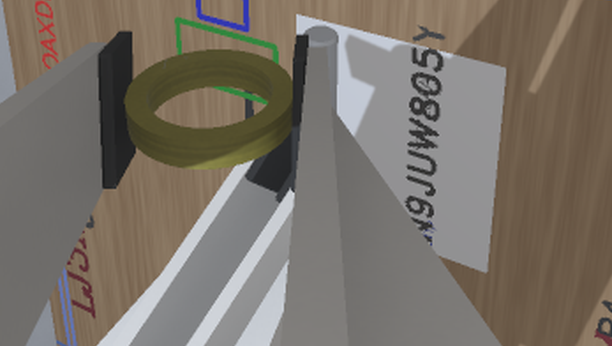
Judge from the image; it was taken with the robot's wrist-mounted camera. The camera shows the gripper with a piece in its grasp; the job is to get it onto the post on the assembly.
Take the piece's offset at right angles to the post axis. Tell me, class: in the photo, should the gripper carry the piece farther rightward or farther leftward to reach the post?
It should carry it farther rightward.
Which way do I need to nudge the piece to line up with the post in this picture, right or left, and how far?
Right, 17 mm
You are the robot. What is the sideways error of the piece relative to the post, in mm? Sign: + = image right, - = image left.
-17 mm
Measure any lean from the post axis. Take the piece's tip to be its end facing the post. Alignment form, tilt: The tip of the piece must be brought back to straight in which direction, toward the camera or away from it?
The tip must be brought back 6° away from the camera.
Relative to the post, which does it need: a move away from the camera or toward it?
away
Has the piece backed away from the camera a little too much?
No
